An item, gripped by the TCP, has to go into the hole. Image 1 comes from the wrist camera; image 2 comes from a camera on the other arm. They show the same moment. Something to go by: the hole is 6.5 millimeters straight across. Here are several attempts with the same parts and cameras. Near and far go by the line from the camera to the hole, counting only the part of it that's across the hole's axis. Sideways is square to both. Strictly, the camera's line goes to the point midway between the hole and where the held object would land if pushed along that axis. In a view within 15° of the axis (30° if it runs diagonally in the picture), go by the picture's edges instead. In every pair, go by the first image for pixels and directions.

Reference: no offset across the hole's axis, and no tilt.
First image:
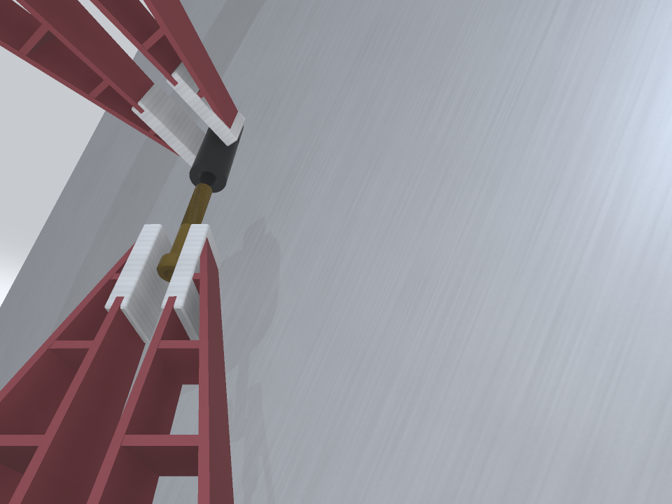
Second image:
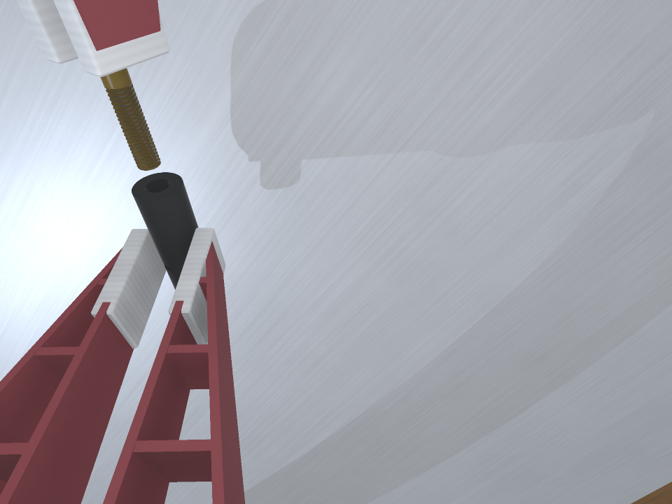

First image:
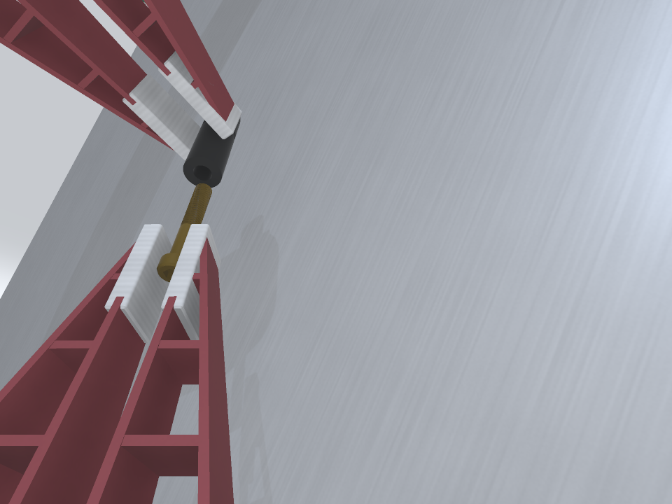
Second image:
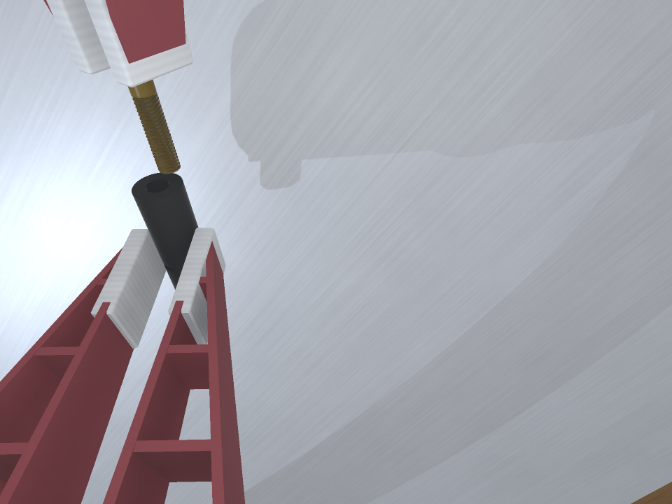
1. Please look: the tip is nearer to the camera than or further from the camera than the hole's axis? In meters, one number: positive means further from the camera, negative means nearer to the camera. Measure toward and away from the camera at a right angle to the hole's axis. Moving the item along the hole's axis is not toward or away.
0.0046
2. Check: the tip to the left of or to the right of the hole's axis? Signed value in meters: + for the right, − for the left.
0.0024

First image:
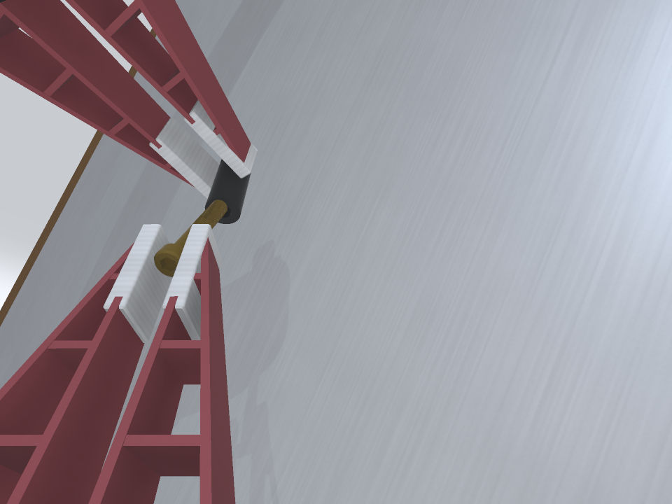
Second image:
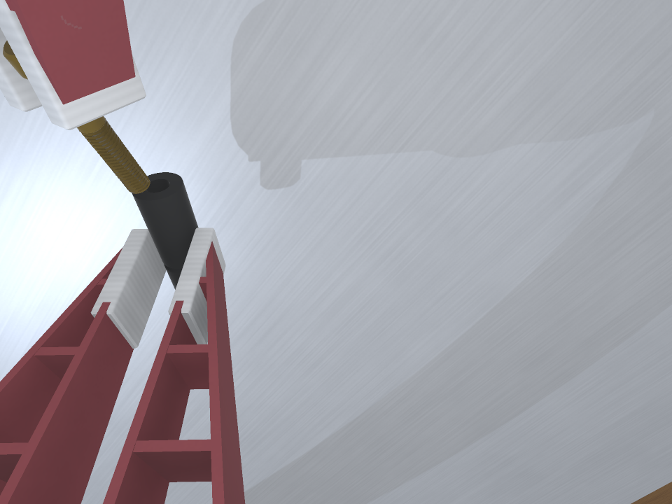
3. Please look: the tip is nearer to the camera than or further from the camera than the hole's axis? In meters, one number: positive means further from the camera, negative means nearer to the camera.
-0.0043
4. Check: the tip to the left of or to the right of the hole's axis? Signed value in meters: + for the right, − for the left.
-0.0015

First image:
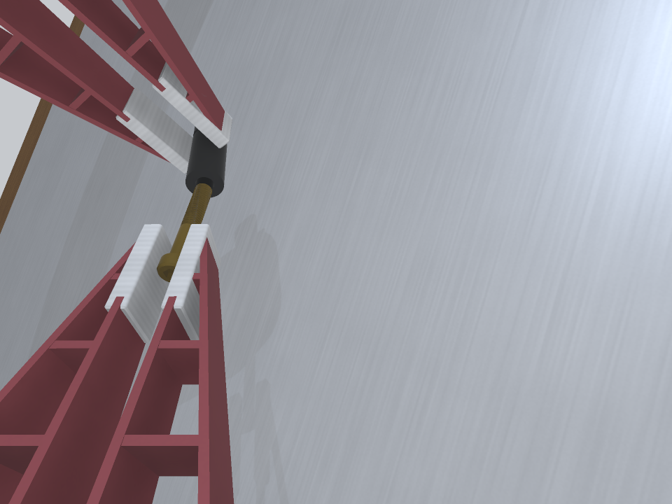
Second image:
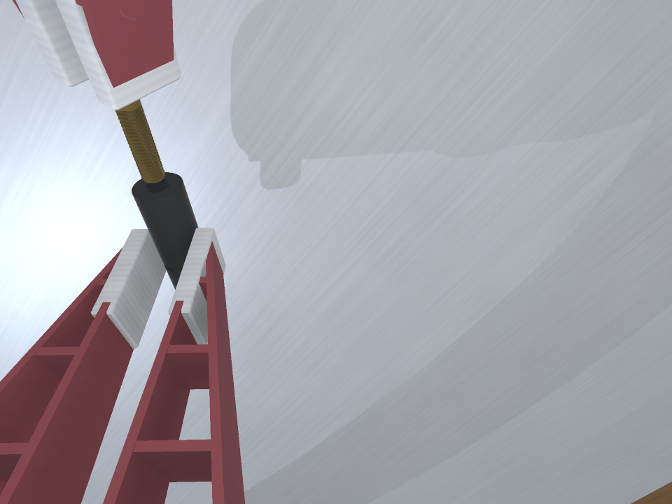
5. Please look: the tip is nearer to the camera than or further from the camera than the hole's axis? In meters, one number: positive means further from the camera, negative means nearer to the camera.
0.0000
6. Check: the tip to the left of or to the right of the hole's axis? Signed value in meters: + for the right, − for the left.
-0.0001

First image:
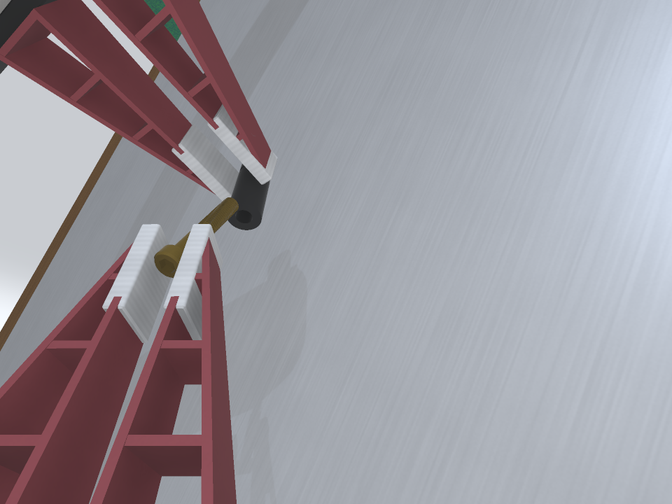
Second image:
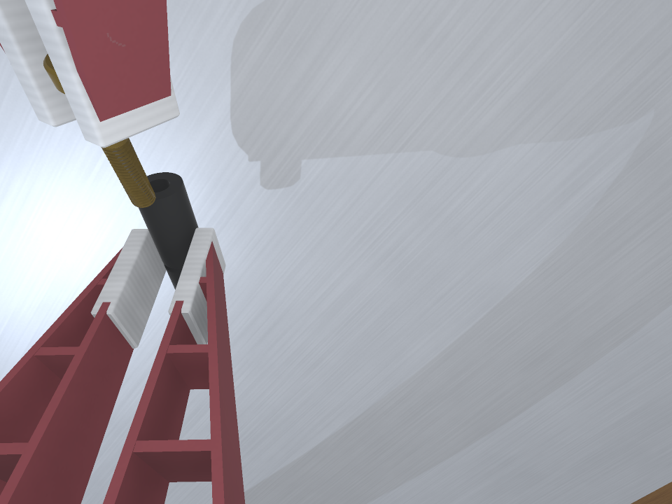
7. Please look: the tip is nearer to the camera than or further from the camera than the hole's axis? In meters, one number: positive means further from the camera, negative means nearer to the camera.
-0.0049
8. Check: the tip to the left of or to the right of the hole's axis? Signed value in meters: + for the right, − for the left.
-0.0056
